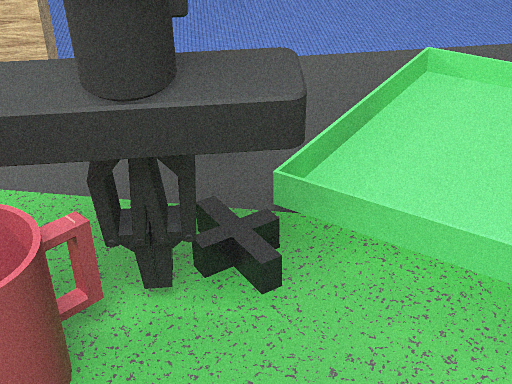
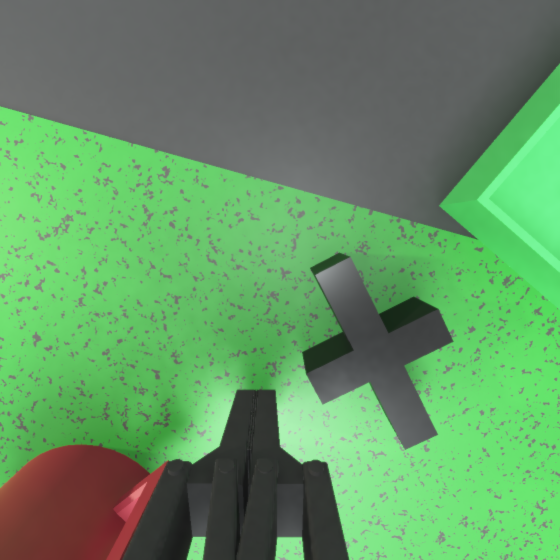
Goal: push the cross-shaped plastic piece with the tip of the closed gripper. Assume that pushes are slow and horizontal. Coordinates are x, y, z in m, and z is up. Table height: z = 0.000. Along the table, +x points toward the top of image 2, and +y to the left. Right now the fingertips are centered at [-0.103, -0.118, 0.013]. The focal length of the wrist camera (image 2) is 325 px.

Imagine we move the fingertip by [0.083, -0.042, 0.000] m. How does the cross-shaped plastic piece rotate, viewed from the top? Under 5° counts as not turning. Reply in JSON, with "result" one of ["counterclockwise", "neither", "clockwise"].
{"result": "clockwise"}

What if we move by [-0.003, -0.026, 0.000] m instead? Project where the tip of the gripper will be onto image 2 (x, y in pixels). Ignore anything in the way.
[317, 417]

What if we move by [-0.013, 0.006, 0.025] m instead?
[236, 484]
